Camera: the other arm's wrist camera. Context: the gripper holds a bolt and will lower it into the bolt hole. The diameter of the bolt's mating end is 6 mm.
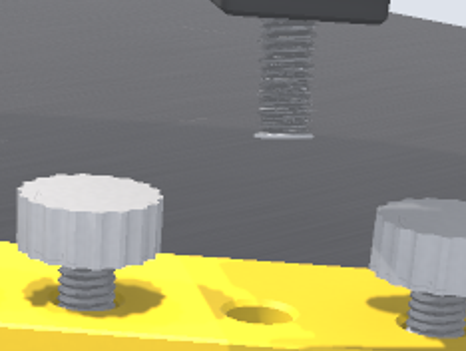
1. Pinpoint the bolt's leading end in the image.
[283, 138]
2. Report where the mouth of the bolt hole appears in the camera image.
[259, 311]
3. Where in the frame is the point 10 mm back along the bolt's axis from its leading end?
[287, 31]
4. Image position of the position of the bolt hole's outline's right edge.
[293, 314]
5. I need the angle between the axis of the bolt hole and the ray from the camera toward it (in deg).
71.6 deg
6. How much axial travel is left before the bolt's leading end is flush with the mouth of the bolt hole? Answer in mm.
17 mm
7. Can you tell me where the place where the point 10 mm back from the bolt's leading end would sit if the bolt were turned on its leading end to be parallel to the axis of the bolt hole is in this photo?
[293, 32]
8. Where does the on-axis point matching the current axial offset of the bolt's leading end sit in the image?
[274, 146]
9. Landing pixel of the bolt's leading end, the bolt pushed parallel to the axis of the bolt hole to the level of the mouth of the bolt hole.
[268, 301]
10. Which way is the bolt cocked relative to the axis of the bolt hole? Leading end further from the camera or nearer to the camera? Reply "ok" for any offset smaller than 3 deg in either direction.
nearer
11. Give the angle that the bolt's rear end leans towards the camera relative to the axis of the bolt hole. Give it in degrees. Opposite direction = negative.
-12.4
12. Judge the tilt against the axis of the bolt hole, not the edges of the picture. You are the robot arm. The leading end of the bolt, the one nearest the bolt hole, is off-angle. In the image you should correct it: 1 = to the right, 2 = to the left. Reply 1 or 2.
2
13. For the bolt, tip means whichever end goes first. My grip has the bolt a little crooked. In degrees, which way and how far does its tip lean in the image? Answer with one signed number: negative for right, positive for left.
-3.0°
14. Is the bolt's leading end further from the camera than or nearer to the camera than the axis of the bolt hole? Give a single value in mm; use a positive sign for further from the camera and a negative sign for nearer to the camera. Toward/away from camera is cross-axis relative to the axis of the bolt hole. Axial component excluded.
3
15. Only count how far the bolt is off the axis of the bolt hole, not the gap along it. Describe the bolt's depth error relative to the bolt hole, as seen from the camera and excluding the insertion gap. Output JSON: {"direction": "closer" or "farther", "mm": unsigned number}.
{"direction": "farther", "mm": 3}
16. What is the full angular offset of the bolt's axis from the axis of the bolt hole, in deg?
12.7 deg
